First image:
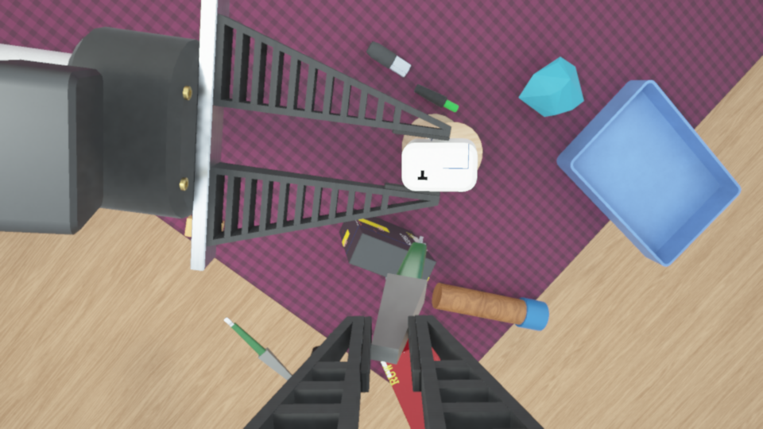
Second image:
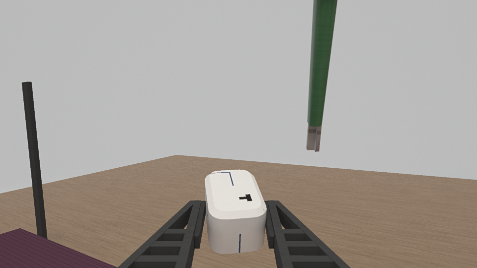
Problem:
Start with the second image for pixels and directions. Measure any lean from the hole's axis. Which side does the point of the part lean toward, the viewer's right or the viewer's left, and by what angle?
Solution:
The viewer's right, 2°

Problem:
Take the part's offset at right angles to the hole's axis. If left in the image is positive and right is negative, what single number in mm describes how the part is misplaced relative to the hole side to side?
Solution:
-21 mm

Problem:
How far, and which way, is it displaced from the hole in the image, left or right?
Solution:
21 mm right

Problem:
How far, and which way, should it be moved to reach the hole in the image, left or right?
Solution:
21 mm left

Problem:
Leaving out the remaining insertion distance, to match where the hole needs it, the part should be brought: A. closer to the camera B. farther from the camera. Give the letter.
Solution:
A

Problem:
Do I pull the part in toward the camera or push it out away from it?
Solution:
Pull it in toward the camera, 8 mm.

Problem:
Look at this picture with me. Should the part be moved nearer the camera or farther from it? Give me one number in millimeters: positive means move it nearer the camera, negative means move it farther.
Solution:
+8 mm

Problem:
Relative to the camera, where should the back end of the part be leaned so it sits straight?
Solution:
Away from the camera
